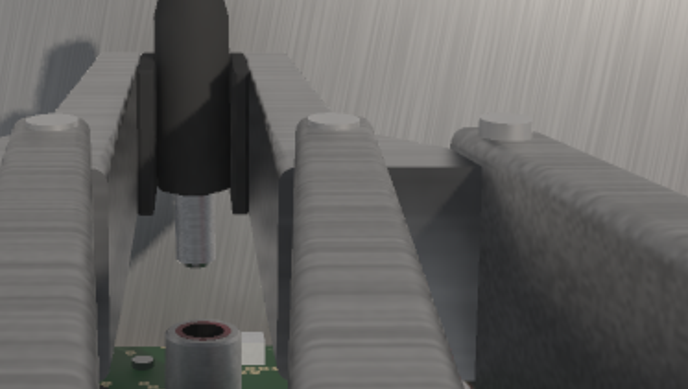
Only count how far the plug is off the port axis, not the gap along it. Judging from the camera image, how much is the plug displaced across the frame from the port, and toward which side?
1.0 mm toward the left
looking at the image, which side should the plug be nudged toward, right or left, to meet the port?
right
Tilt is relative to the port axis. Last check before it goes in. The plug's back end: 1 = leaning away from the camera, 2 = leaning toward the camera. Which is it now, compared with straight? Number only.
2
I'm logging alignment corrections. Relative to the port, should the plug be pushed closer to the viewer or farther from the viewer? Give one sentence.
It should be pushed closer to the viewer.
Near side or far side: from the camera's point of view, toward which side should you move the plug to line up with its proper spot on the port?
Near side
